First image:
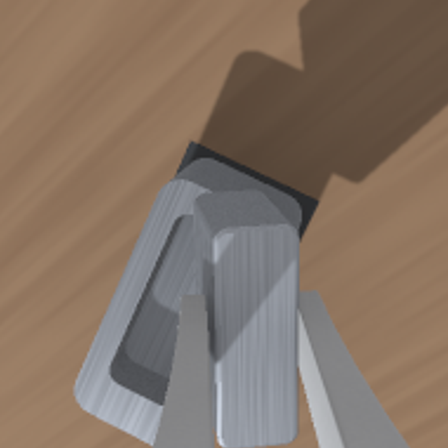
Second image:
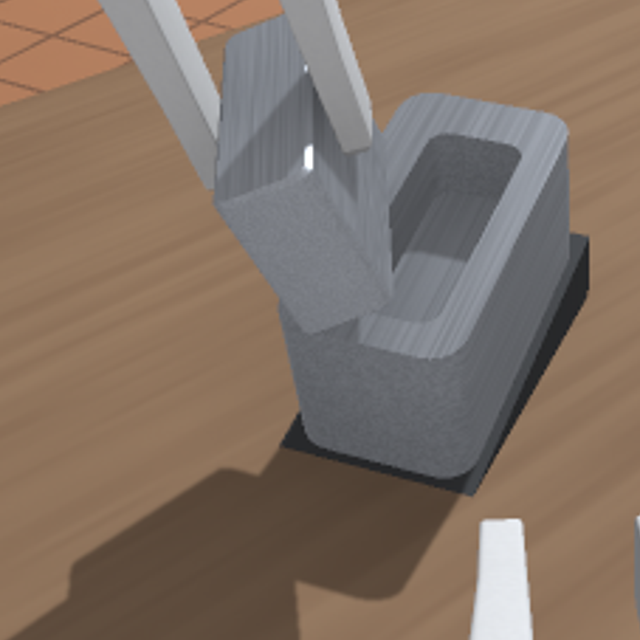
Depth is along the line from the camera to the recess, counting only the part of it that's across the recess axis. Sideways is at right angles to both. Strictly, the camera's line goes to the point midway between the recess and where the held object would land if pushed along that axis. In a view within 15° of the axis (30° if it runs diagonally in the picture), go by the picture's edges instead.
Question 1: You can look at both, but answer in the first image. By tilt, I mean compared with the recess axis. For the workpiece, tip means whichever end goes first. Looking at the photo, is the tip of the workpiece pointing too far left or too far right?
It's pointing too far left.
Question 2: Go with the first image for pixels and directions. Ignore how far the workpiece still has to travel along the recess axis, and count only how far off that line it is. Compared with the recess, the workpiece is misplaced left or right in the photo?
Right
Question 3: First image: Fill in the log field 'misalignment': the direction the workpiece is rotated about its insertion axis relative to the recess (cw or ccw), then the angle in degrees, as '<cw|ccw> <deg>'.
ccw 25.2
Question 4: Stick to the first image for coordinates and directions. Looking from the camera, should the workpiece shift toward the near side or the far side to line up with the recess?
Far side
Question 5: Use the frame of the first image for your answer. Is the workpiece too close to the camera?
Yes.
